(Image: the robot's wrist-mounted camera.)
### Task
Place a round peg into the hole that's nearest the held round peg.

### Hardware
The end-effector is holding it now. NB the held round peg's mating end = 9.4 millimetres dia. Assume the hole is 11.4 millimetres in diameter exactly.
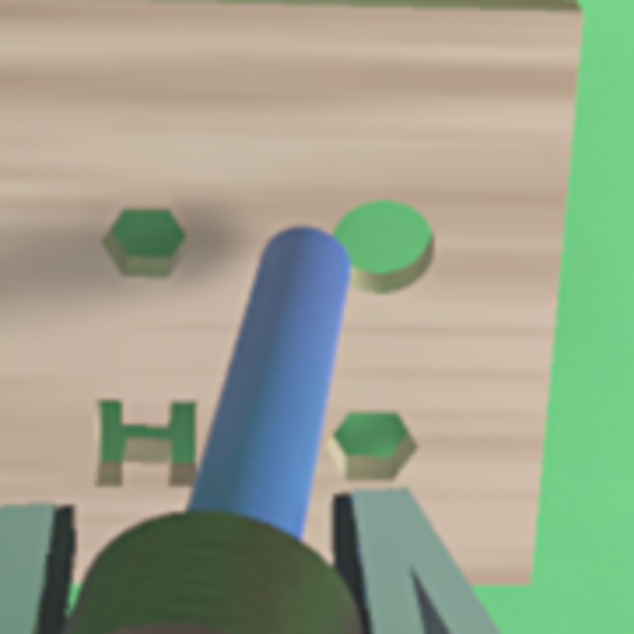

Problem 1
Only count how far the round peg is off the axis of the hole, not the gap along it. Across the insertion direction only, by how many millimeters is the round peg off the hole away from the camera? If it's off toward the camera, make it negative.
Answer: -2.9 mm
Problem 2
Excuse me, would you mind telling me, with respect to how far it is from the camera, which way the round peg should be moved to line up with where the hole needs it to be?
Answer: Farther from the camera
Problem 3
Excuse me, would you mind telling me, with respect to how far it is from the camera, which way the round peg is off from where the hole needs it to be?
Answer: Too near the camera
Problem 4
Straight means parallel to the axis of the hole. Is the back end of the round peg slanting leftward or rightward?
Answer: It slants leftward.
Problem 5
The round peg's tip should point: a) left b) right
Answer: a
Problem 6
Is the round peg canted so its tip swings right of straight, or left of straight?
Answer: Right
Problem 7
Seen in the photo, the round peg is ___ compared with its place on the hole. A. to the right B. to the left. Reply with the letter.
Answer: B
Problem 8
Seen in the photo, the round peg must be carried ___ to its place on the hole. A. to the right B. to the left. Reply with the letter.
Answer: A
